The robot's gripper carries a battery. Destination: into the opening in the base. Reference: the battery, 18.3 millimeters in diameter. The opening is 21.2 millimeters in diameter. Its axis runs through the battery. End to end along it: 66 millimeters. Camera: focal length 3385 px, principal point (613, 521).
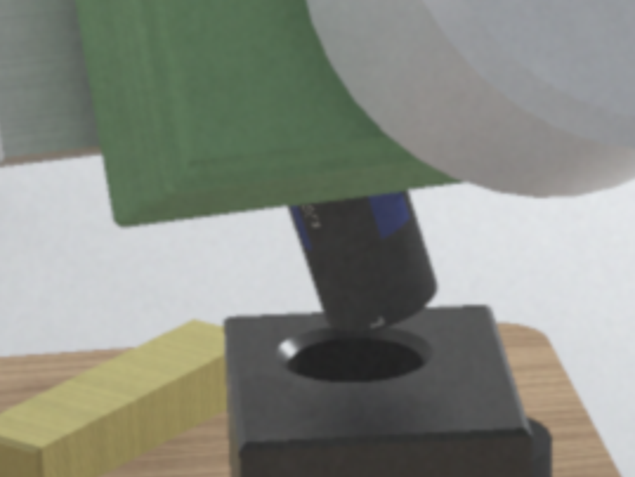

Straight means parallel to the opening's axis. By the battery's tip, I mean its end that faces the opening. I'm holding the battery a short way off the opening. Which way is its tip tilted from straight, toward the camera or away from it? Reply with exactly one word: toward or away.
away
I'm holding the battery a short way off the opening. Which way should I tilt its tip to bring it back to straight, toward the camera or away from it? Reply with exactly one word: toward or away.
toward
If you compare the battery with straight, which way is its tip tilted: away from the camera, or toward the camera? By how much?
Away from the camera, 6 degrees
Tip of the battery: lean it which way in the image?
Left
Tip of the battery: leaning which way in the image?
Right
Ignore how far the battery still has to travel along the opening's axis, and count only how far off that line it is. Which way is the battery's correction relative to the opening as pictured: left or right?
Left
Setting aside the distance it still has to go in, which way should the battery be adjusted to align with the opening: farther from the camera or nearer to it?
Farther
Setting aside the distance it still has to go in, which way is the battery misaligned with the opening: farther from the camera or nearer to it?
Nearer
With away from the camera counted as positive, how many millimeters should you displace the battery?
2 mm
